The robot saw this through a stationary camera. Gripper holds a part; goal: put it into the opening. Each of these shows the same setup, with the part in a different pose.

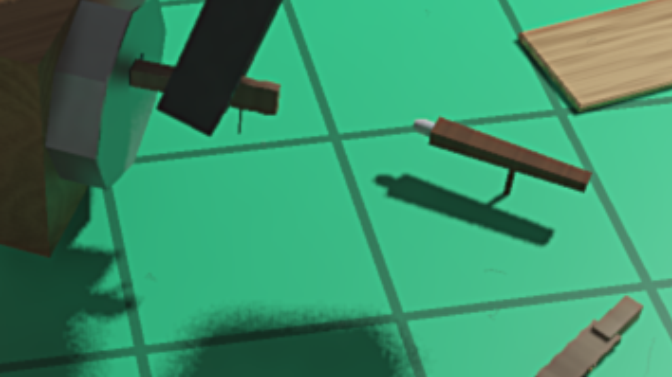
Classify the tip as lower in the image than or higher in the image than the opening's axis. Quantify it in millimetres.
0 mm

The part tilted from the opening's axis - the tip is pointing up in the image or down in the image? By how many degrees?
3° down
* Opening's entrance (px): (133, 72)
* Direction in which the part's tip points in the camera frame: [-0.96, -0.20, 0.22]

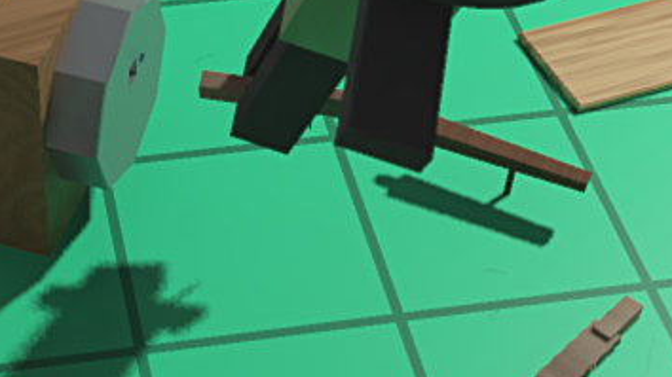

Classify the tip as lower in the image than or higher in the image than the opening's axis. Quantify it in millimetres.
1 mm higher

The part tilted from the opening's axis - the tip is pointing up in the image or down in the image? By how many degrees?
5° down
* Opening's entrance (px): (133, 72)
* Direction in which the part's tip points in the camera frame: [-0.98, -0.15, 0.14]

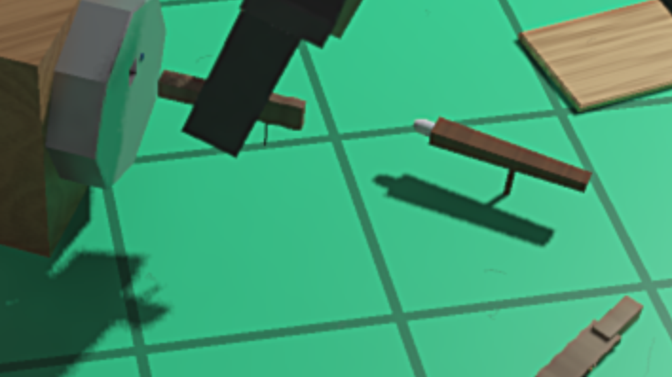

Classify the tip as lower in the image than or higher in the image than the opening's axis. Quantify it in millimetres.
1 mm lower

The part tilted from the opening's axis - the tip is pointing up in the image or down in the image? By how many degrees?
0°
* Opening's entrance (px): (133, 72)
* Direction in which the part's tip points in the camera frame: [-0.94, -0.24, 0.24]

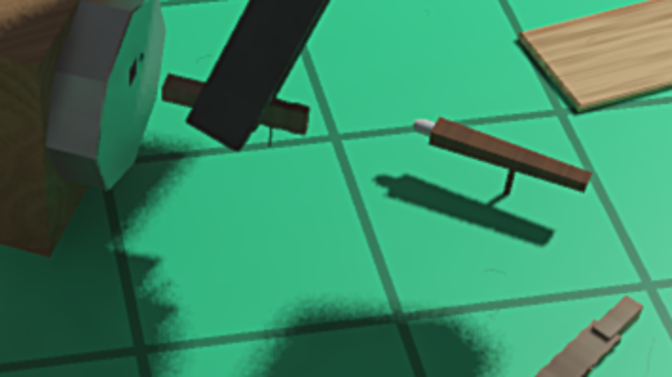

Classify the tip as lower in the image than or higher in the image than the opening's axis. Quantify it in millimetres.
2 mm lower

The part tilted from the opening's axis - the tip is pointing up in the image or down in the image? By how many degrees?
0°
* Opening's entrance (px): (133, 72)
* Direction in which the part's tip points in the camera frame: [-0.94, -0.24, 0.23]

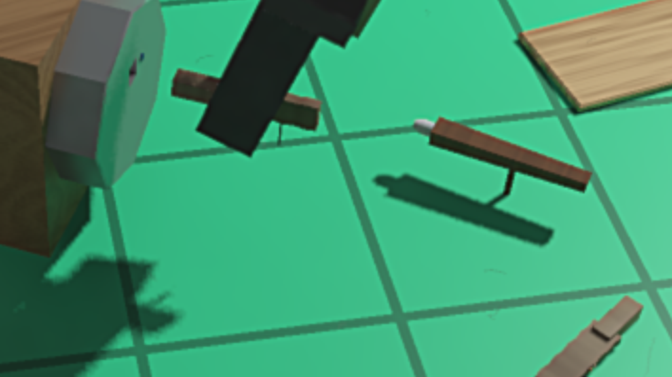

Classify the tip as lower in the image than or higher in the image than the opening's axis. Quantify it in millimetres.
0 mm

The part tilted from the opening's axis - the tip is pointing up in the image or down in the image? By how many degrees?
0°
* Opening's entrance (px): (133, 72)
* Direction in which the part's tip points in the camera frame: [-0.94, -0.24, 0.23]

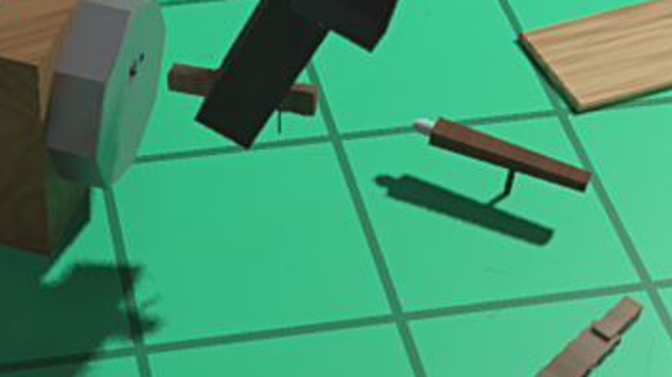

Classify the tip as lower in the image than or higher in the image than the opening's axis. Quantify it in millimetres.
1 mm higher

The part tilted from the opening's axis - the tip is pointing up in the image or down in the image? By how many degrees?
3° down
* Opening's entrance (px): (133, 72)
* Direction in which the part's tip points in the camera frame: [-0.94, -0.19, 0.29]

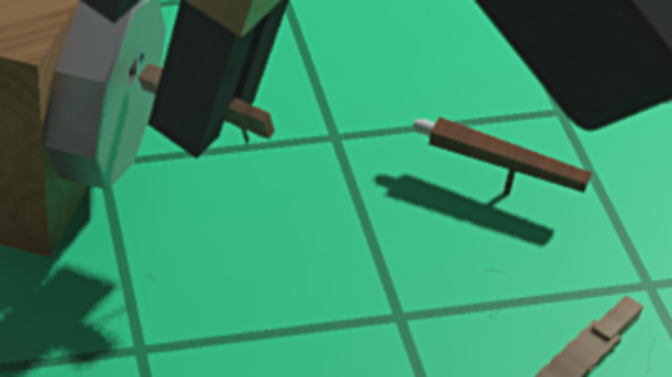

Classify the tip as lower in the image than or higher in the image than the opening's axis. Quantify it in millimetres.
0 mm

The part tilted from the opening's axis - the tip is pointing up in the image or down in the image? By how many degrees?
7° up
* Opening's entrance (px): (133, 72)
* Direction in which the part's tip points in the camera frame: [-0.80, -0.36, 0.48]

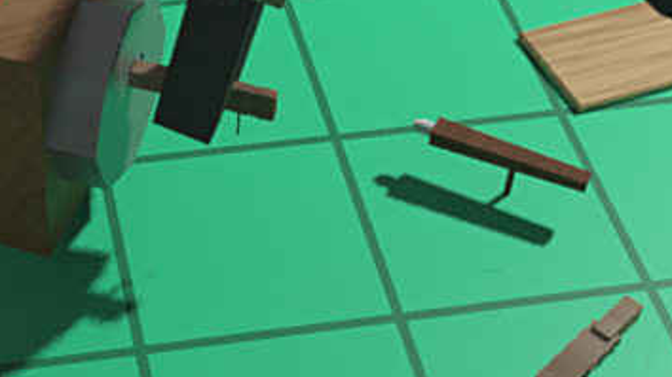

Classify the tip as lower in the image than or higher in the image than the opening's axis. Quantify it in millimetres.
0 mm

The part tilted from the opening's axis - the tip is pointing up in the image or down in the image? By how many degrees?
0°
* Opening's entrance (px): (133, 72)
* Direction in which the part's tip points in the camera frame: [-0.94, -0.24, 0.23]
